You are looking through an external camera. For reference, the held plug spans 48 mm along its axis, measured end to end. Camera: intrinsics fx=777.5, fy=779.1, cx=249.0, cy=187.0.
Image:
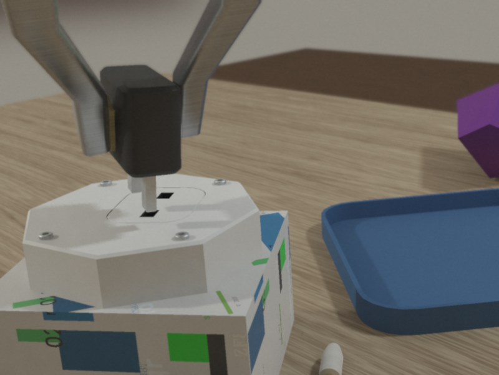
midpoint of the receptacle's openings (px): (157, 204)
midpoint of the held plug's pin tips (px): (141, 199)
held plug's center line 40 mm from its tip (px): (138, 97)
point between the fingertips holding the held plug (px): (141, 137)
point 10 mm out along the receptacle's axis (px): (154, 180)
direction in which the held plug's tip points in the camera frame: [-0.02, 0.95, 0.33]
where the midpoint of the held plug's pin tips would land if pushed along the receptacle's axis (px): (143, 217)
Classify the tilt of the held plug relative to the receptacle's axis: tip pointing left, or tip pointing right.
left
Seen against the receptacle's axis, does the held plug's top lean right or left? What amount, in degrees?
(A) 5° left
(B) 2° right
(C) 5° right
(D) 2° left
C
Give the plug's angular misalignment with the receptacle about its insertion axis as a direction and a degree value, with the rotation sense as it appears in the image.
anticlockwise 33 deg
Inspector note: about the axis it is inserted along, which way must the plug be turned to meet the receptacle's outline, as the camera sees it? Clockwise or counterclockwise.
clockwise
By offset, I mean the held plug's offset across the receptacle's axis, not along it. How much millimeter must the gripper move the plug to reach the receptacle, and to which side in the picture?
5.9 mm to the right
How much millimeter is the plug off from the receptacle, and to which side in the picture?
5.9 mm to the left
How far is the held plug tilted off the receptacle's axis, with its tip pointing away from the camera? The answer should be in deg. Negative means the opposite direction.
2
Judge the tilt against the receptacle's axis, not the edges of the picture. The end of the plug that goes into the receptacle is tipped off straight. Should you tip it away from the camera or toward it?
toward
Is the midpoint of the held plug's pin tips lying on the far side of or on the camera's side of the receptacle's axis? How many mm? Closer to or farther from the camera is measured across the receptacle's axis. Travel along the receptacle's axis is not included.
camera's side, 14.6 mm
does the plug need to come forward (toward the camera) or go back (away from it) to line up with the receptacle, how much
back, 14.6 mm
